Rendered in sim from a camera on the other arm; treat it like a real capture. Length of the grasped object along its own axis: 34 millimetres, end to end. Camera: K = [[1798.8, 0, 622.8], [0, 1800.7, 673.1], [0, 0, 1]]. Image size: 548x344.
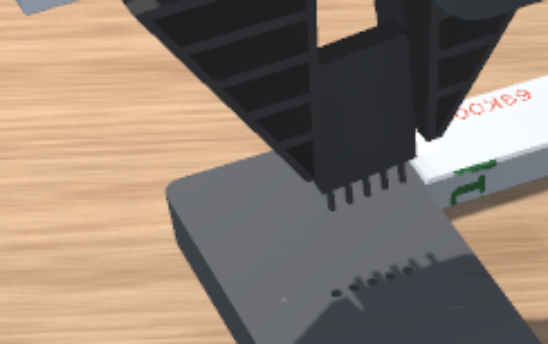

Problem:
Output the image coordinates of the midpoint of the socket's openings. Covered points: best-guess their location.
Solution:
(372, 281)

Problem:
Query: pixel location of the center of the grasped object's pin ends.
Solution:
(367, 194)

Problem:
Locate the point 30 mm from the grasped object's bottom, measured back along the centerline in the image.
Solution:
(352, 64)

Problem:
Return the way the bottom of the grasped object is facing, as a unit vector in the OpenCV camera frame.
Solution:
[-0.04, 0.48, 0.88]

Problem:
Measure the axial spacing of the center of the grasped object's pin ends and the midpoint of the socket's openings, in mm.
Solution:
12.0 mm

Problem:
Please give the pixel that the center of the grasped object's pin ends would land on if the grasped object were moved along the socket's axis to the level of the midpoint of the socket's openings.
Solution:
(373, 248)

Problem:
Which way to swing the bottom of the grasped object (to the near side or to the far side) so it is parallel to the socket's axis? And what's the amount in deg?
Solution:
near side, 9 deg

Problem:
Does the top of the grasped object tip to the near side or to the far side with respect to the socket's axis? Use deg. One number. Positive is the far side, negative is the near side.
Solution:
-9

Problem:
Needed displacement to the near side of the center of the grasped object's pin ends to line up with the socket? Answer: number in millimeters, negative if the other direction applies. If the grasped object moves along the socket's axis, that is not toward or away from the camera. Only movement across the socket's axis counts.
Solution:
9.2

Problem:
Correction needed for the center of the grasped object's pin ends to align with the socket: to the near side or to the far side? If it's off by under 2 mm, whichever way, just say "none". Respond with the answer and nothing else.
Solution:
near side

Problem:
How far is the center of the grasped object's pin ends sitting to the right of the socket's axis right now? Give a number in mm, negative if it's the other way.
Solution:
0.9

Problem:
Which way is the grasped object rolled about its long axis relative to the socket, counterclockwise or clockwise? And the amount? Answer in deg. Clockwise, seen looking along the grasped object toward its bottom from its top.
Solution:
counterclockwise, 2 deg
